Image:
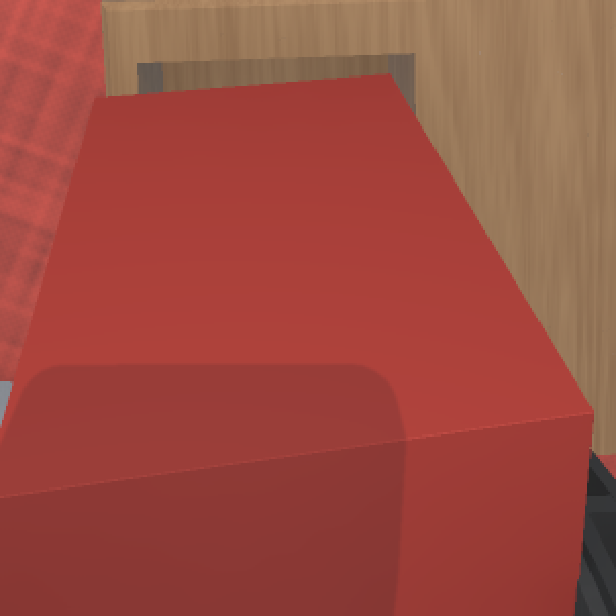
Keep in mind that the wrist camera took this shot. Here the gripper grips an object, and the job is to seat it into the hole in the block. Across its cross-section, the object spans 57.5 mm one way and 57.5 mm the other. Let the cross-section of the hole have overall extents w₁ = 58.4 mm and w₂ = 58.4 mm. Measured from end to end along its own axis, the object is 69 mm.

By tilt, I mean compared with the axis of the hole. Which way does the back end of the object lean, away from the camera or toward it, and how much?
Away from the camera, 5 degrees.
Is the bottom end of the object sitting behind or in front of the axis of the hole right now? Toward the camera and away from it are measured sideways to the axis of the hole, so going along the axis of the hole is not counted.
behind
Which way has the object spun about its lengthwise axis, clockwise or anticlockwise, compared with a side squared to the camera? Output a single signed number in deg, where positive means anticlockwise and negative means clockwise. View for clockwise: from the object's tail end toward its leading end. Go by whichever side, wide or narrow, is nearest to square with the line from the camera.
-4
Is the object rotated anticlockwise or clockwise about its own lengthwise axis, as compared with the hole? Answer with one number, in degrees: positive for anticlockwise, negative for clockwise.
0
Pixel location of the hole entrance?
x=280, y=190
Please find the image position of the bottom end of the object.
x=250, y=215
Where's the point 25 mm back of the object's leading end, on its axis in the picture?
x=262, y=317
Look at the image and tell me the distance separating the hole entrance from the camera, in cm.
15.7 cm
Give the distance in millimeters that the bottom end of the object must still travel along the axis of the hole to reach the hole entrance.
7.3 mm
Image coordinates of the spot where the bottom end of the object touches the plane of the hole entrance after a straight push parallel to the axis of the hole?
x=251, y=194
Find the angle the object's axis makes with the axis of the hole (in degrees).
8
